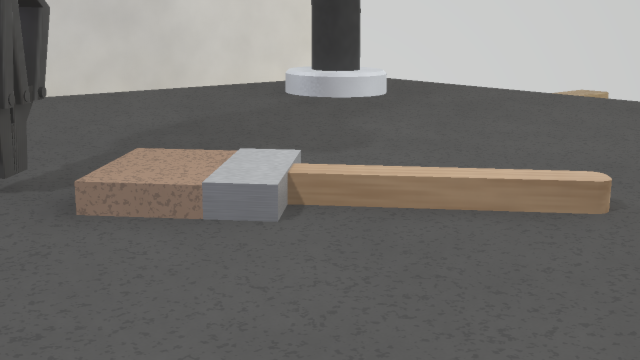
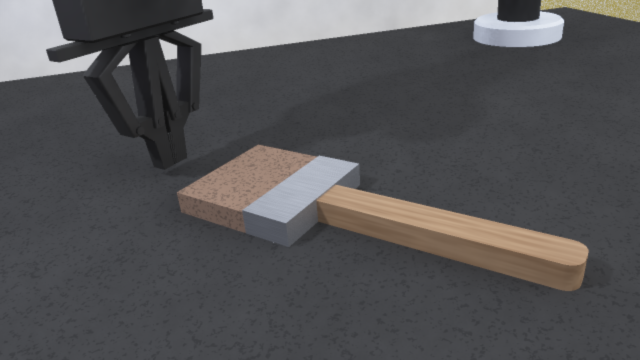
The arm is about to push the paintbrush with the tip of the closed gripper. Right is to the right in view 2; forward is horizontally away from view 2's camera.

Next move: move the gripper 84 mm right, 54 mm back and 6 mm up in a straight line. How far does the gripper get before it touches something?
About 39 mm
